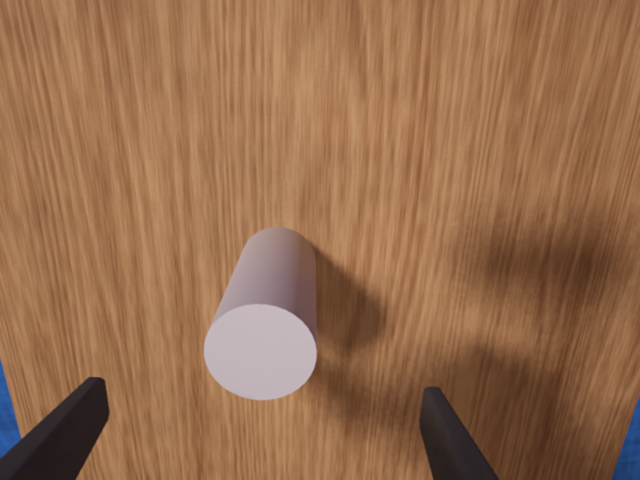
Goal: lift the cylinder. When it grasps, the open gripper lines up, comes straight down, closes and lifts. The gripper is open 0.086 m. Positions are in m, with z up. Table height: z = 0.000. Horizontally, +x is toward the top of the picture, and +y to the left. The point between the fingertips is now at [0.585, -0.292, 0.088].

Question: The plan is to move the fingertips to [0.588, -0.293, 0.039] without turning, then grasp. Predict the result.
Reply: It's held firmly, and lifts cleanly.

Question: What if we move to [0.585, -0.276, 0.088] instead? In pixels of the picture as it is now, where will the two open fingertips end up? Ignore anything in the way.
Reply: [51, 397] and [367, 405]

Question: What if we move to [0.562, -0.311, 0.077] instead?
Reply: [198, 430] and [469, 437]

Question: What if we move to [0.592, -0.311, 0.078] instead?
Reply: [185, 351] and [479, 360]

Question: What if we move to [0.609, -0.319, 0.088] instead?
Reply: [199, 317] and [533, 328]

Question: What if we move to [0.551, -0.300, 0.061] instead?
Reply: [180, 421] and [420, 428]

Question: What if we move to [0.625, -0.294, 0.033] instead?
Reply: [162, 200] and [401, 210]
